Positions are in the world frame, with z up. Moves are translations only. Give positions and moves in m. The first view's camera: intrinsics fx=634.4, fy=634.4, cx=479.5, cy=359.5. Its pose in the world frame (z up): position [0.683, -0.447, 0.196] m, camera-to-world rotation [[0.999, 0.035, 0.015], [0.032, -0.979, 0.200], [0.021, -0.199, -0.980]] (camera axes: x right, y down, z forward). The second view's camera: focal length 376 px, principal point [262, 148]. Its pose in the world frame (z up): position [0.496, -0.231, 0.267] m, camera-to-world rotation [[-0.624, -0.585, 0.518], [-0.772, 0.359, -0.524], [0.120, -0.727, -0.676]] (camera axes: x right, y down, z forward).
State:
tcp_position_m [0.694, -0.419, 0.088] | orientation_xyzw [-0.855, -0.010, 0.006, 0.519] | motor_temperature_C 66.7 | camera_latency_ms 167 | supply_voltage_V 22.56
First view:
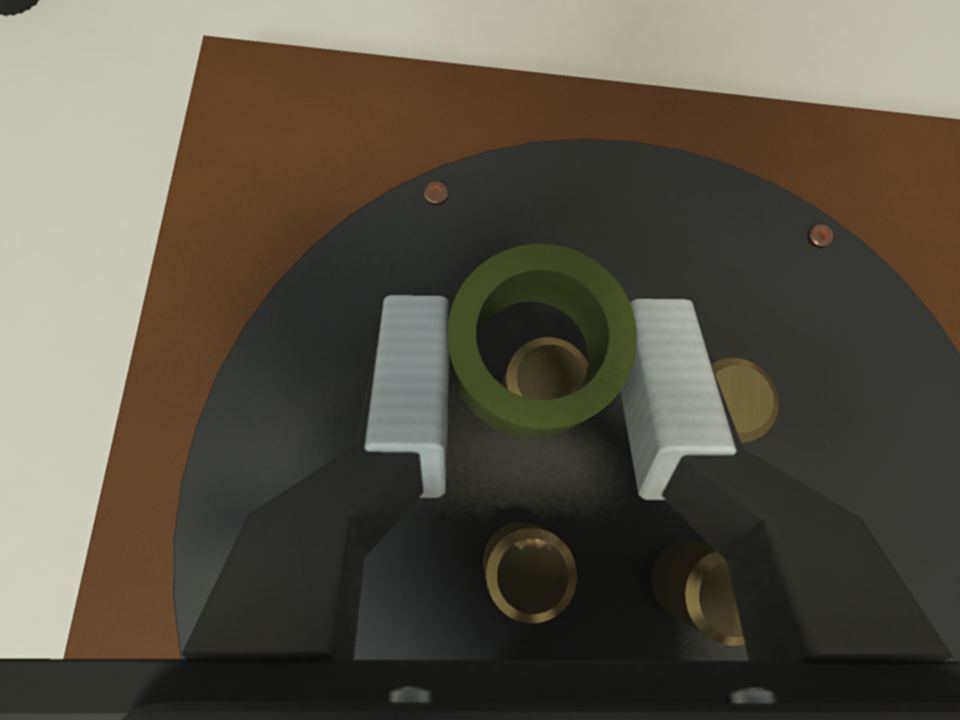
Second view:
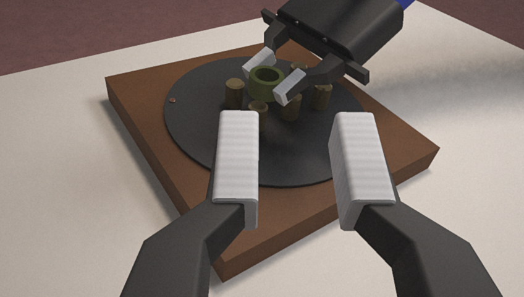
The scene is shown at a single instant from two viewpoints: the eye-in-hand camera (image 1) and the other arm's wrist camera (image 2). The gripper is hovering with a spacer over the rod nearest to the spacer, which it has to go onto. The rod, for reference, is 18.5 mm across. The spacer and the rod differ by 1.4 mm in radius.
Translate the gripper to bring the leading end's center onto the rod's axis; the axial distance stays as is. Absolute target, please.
[0.700, -0.420, 0.088]
